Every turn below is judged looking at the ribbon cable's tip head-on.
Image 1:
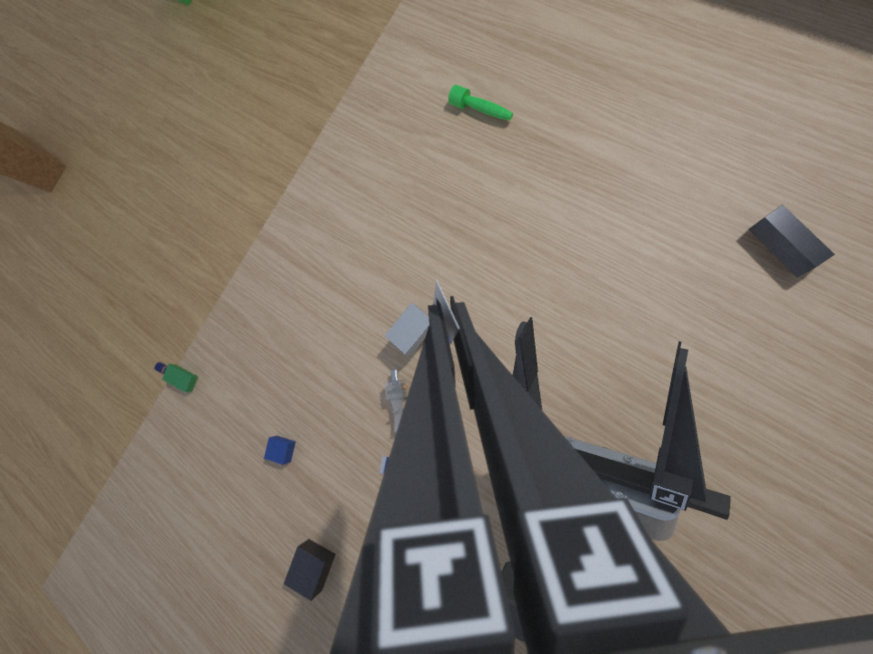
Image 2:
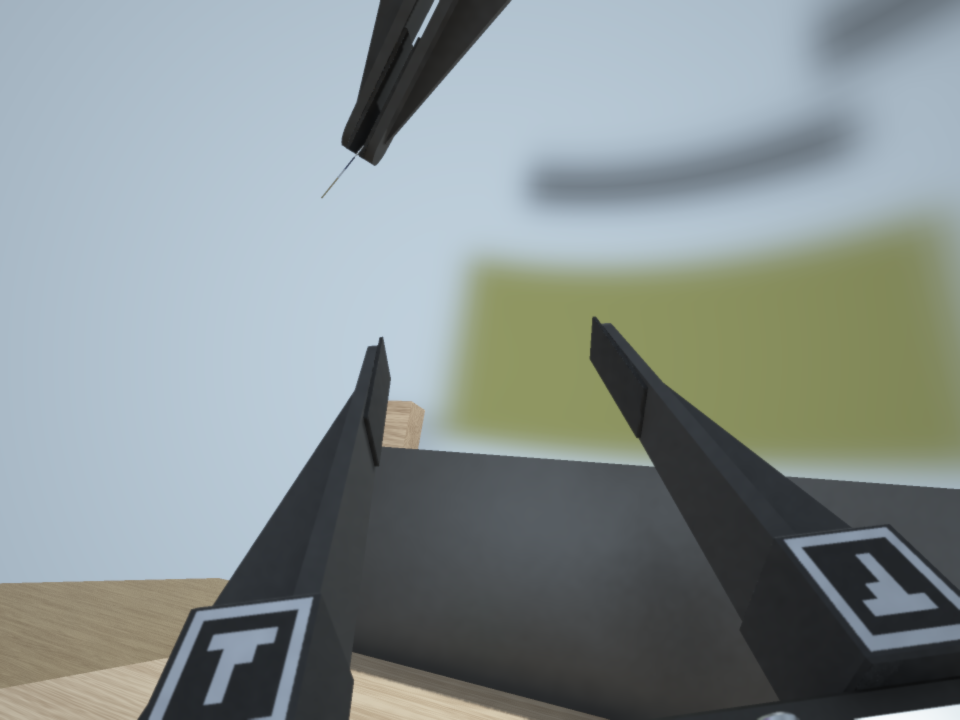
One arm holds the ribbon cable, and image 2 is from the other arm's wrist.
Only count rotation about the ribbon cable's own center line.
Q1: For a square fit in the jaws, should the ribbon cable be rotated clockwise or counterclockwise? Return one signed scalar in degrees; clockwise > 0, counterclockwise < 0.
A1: -18
